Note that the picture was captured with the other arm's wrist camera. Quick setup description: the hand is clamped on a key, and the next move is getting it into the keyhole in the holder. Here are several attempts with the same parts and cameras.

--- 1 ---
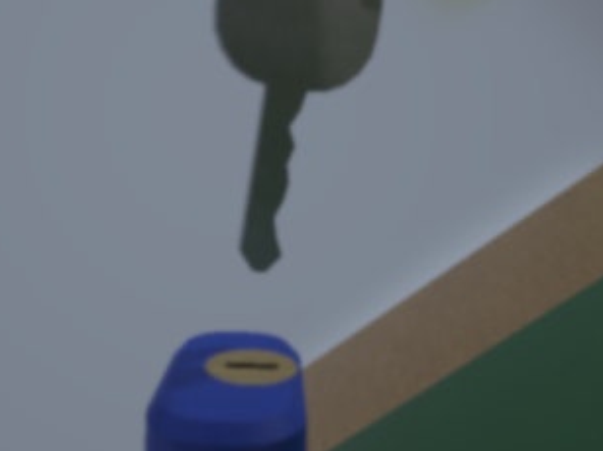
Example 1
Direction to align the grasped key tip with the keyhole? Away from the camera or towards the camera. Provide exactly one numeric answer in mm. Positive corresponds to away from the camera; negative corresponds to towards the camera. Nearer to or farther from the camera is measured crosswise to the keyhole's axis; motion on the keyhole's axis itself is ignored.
-10.2
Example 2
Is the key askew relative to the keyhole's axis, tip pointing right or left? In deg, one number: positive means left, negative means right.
9
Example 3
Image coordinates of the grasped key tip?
(257, 270)

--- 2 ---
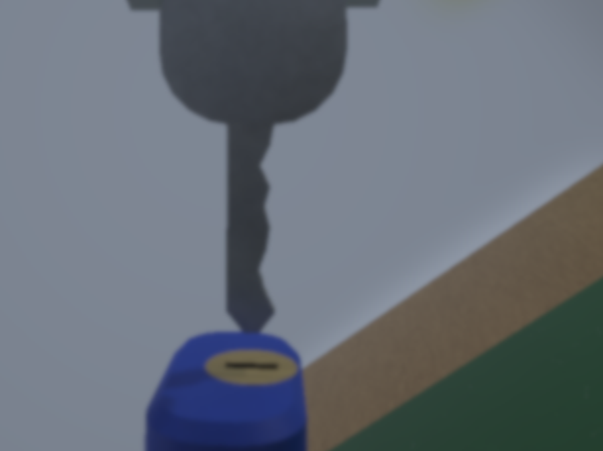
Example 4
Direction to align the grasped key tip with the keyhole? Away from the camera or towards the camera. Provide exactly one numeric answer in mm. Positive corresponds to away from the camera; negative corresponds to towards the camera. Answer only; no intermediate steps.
0.0
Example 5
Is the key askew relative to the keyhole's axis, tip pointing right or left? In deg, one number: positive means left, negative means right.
0
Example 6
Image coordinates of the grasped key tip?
(251, 331)

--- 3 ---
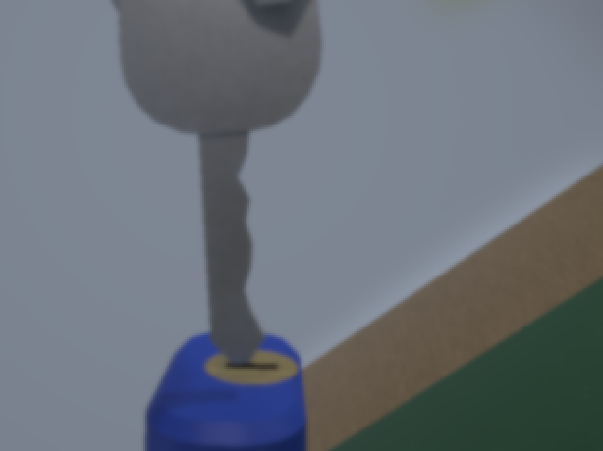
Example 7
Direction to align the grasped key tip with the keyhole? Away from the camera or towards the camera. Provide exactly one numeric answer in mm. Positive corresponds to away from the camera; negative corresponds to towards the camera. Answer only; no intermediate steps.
8.1
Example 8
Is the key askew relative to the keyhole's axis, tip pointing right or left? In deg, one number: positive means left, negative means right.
-4
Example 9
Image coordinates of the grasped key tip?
(240, 360)

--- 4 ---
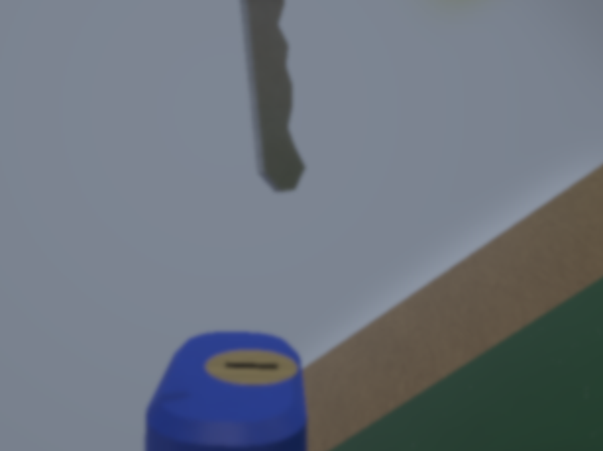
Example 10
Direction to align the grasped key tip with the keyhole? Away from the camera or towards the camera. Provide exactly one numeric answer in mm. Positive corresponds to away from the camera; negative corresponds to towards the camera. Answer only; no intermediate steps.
2.4
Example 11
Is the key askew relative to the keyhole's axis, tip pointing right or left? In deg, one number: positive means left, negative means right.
-6
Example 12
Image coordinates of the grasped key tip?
(284, 191)

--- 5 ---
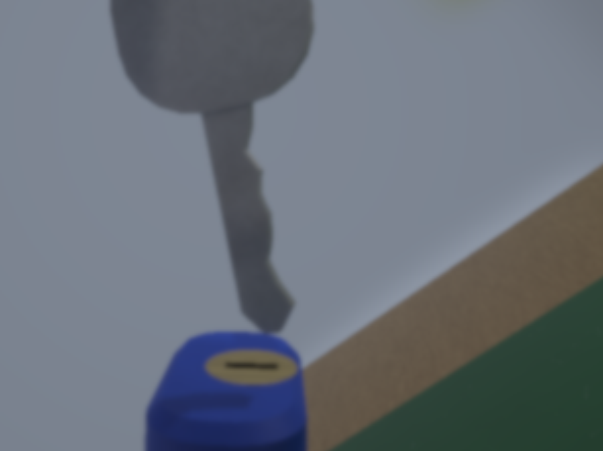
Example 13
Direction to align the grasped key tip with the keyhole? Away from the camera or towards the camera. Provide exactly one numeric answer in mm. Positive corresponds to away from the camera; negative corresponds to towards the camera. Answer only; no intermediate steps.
8.1
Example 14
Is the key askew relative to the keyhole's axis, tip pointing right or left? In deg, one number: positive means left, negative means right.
-12
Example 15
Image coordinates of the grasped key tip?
(274, 330)

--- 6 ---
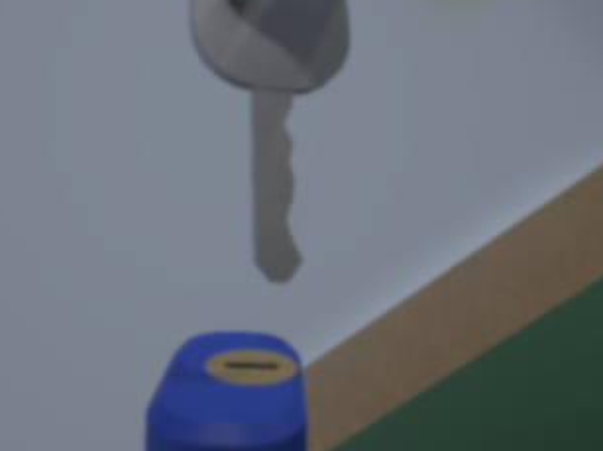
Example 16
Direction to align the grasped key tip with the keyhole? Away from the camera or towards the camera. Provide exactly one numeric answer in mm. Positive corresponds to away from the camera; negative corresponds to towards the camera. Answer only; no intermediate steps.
0.2
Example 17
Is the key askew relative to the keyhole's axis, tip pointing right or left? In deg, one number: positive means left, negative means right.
-1
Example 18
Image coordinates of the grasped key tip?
(279, 282)
